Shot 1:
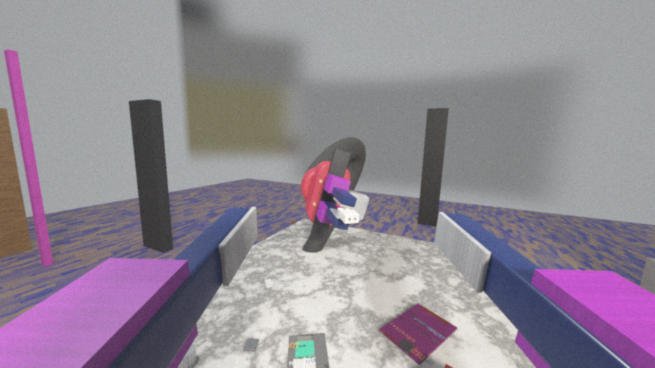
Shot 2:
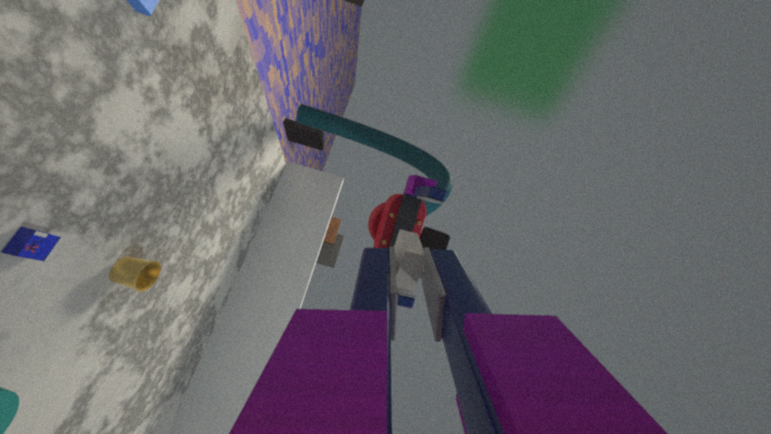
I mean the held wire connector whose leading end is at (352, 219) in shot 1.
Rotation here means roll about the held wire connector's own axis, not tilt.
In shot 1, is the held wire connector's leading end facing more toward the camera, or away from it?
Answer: Toward
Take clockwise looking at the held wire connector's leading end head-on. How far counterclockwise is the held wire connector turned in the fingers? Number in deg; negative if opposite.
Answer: 15
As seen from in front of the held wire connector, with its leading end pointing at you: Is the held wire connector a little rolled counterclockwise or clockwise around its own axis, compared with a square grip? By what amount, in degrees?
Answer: Counterclockwise, 15°
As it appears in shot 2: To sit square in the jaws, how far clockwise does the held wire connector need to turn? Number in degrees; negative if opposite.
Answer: -15
